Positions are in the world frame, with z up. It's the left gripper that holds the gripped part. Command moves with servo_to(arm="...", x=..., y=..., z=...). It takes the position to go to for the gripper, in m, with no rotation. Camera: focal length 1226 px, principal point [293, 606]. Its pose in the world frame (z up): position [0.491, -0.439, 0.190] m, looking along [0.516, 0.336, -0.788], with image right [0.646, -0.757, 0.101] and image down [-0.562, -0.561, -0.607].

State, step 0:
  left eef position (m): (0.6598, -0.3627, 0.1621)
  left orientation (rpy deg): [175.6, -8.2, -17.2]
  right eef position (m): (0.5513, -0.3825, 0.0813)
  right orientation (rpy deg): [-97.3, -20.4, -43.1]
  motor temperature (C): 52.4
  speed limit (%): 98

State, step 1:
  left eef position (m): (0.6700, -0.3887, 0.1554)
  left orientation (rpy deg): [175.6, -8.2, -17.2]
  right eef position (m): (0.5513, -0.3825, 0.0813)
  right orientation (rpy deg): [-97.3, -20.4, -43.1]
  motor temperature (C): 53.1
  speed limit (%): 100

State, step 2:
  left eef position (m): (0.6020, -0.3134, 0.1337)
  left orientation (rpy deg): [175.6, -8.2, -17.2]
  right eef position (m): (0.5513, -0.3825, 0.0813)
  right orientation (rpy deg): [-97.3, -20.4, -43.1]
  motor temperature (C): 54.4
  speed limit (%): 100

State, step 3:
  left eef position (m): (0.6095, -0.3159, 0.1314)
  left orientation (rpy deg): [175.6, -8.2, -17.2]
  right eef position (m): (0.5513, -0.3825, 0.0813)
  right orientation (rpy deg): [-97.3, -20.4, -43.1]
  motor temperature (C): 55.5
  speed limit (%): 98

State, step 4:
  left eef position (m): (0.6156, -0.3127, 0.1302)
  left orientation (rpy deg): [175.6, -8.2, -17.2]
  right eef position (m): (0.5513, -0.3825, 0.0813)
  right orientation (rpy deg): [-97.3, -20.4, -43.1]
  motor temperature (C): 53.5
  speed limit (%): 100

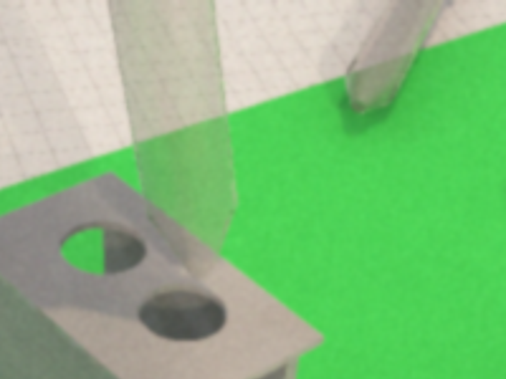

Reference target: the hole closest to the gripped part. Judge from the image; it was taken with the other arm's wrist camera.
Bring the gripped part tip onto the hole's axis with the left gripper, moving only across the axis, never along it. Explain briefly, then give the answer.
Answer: Now at (0.6156, -0.3127, 0.1302)
Move by (-0.0031, 0.0011, 0.0000)
x: 0.6156 - 0.0031 = 0.6125
y: -0.3127 + 0.0011 = -0.3116
z: 0.1302 + 0.0000 = 0.1302
So: servo_to(arm="left", x=0.6125, y=-0.3116, z=0.1302)

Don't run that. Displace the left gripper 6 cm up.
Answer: servo_to(arm="left", x=0.6156, y=-0.3127, z=0.1902)
